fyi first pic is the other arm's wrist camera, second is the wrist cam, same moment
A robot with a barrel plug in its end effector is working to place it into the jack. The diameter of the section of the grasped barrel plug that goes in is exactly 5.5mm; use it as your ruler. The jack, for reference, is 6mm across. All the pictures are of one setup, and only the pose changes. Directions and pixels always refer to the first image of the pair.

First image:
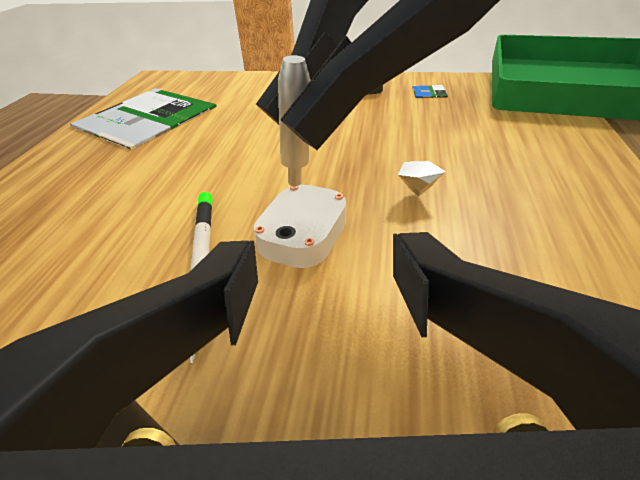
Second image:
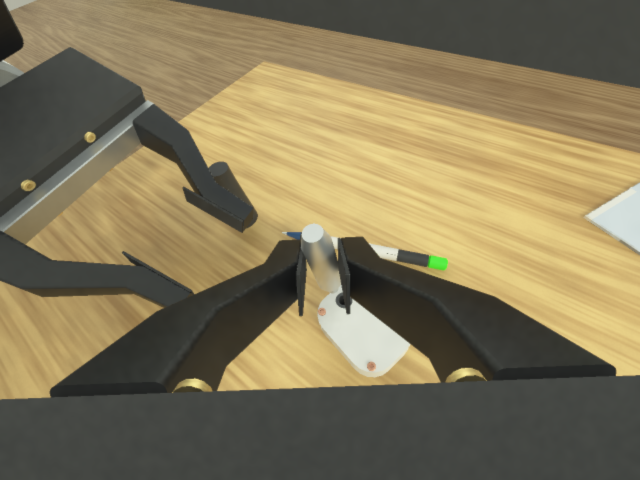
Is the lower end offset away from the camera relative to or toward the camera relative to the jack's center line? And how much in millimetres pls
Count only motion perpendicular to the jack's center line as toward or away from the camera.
toward, 2 mm

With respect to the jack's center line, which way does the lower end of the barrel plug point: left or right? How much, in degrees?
left, 4 degrees

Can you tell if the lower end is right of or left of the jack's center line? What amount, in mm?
right, 6 mm

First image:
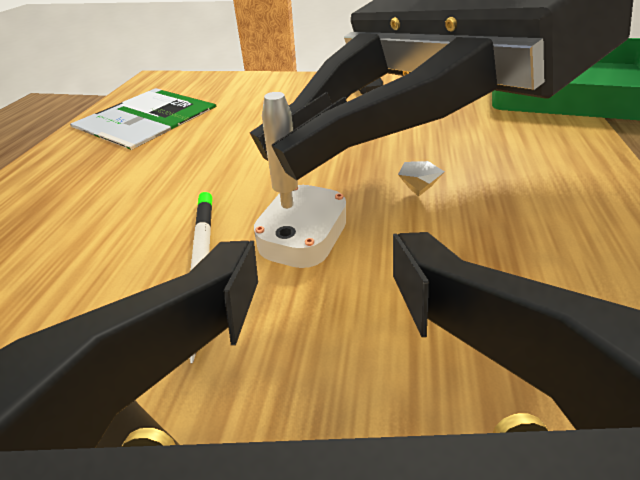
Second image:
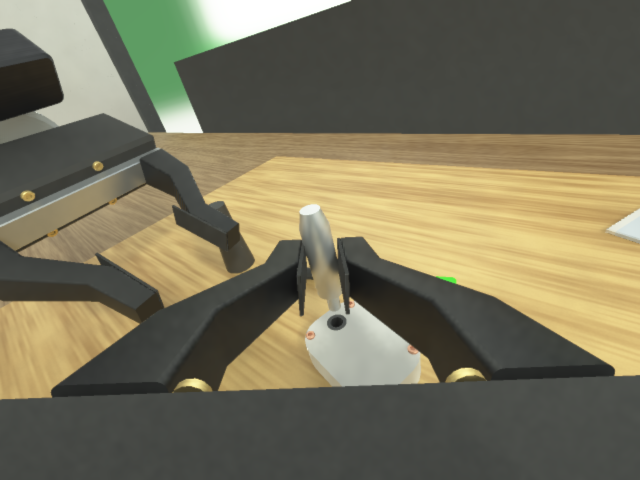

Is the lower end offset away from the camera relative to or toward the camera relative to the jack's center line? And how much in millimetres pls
away, 2 mm

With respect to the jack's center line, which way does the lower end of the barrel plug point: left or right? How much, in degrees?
0 degrees

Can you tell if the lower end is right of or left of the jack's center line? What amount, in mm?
right, 2 mm

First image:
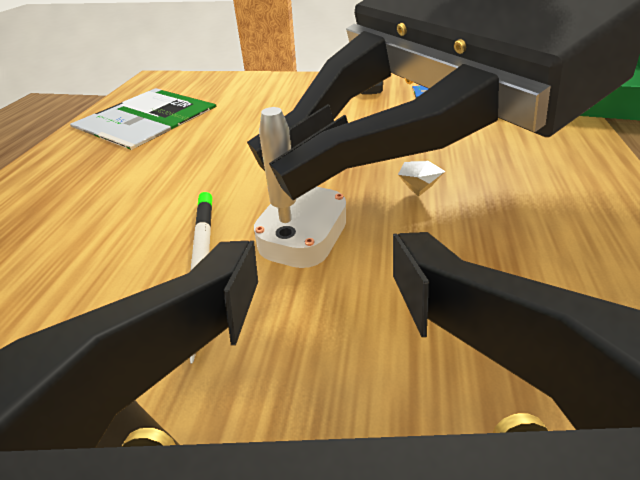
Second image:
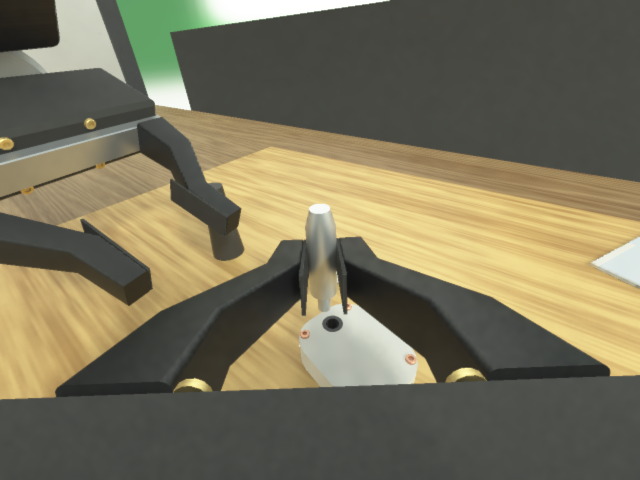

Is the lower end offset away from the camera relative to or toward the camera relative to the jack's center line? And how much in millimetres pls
toward, 3 mm

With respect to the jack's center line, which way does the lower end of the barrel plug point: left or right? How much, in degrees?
0 degrees

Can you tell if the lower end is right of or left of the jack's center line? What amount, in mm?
right, 1 mm

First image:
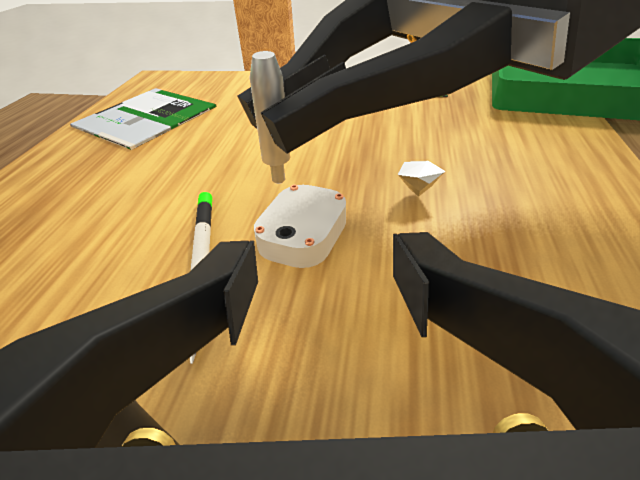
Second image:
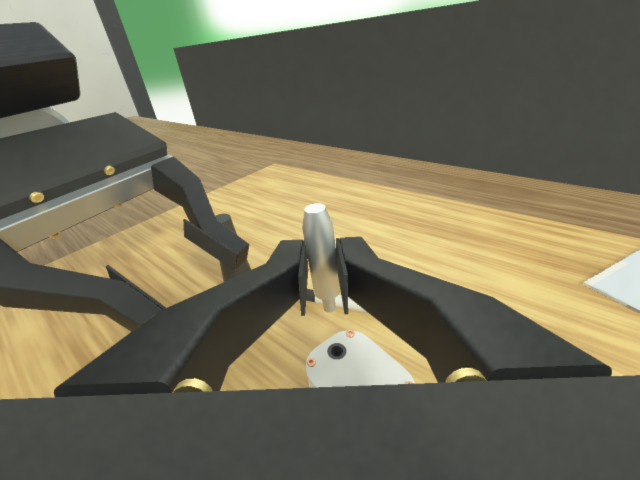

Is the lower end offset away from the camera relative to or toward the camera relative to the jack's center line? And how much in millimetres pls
toward, 2 mm

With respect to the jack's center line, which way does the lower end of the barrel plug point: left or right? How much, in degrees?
0 degrees
